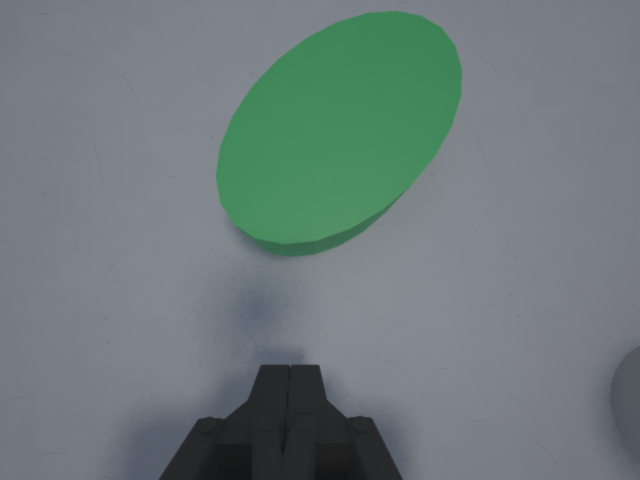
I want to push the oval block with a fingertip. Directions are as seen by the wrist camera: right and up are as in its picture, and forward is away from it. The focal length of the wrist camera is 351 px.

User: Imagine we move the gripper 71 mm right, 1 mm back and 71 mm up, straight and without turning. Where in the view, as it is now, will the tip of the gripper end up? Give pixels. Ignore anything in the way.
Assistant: (499, 181)

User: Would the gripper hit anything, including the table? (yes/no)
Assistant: no
